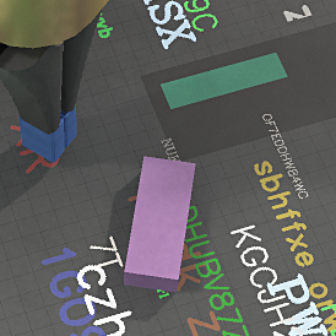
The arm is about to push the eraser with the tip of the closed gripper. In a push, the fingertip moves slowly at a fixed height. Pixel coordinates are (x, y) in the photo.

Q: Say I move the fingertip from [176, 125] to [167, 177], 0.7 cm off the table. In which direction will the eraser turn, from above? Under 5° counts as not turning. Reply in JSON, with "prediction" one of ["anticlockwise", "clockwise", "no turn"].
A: {"prediction": "no turn"}
